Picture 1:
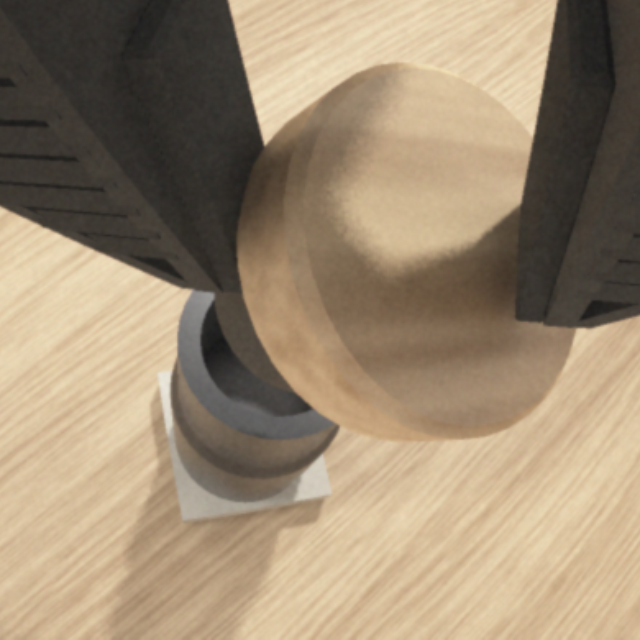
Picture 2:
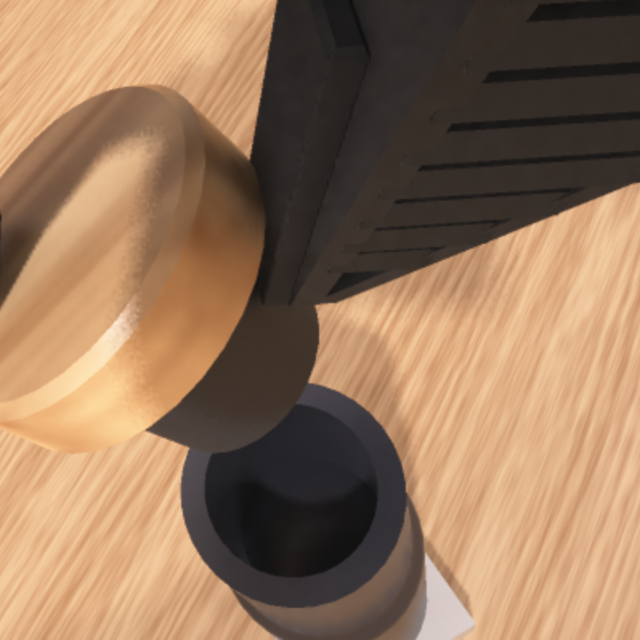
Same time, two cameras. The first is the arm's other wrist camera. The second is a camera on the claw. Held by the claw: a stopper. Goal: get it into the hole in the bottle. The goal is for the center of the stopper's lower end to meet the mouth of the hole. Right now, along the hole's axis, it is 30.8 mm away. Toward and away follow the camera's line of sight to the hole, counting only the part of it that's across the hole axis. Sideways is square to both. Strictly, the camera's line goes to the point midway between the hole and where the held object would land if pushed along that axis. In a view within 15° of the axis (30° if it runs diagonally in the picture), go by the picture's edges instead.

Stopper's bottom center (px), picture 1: (303, 295)
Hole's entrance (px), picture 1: (277, 341)
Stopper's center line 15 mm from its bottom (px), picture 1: (385, 267)
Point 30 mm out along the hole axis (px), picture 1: (308, 257)
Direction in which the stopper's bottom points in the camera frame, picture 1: [-0.61, 0.23, 0.76]
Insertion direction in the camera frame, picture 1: [-0.27, 0.43, 0.86]
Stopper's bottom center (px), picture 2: (229, 353)
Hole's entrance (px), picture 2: (287, 485)
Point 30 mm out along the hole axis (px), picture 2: (240, 399)
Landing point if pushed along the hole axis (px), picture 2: (279, 449)
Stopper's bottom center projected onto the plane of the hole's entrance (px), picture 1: (272, 372)
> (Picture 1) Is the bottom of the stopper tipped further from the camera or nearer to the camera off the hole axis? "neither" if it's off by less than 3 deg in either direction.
neither
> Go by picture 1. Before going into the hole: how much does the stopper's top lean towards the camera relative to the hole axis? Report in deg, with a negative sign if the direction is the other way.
+1
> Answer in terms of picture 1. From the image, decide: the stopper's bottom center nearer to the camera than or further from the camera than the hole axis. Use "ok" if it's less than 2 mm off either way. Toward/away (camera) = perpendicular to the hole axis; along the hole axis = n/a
Nearer
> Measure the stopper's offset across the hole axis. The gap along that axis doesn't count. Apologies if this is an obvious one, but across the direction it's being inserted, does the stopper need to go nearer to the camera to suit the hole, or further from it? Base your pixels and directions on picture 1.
further
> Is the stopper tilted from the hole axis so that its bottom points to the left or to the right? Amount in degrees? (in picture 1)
23 deg left
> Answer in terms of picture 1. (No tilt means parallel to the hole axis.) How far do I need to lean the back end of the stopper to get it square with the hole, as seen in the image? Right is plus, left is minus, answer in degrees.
-23°
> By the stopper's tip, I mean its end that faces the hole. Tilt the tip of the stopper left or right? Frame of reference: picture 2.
Left
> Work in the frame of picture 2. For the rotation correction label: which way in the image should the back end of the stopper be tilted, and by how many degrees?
Right, 20°
